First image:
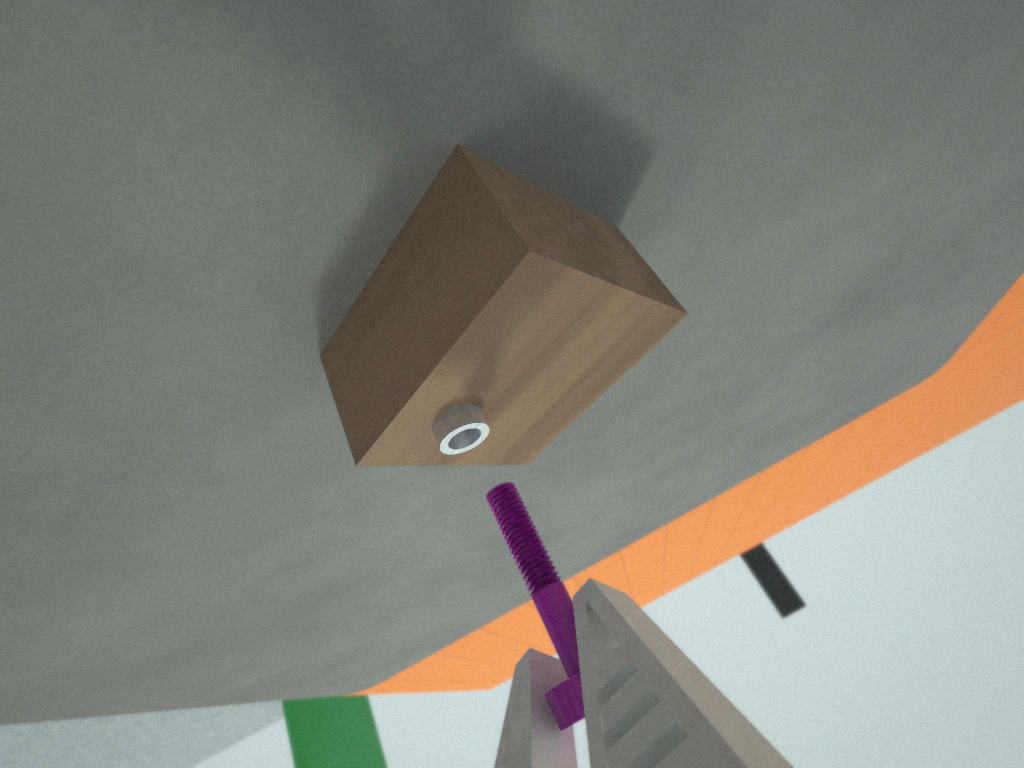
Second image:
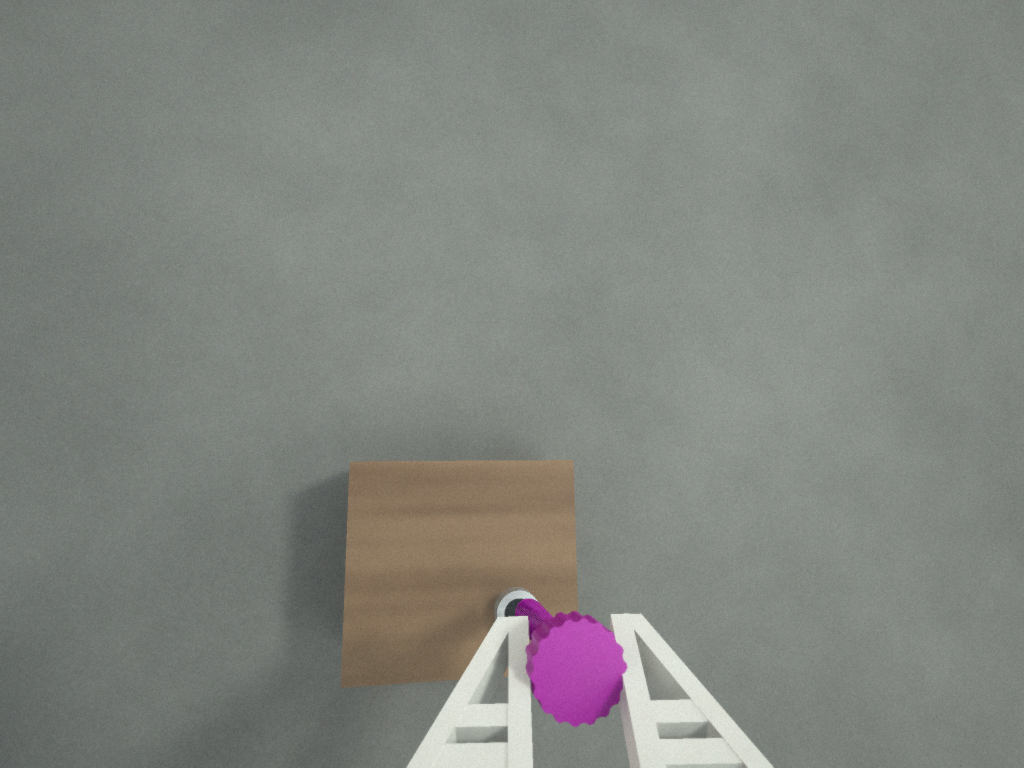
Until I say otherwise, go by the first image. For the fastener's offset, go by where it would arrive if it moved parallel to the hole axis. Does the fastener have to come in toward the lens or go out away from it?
in
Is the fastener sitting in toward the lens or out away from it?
out
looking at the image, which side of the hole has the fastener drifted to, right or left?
right
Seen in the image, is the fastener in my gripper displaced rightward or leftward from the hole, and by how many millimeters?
Rightward, 1.6 mm
